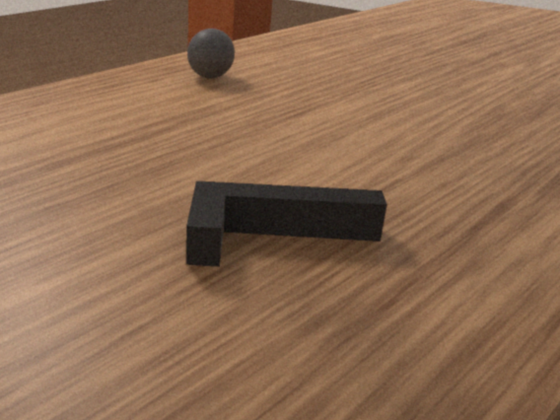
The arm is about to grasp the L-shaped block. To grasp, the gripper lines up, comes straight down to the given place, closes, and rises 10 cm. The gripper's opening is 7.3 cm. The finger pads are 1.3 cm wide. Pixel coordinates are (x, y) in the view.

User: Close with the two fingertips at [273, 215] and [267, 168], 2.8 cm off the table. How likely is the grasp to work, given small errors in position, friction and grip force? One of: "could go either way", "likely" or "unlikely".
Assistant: could go either way
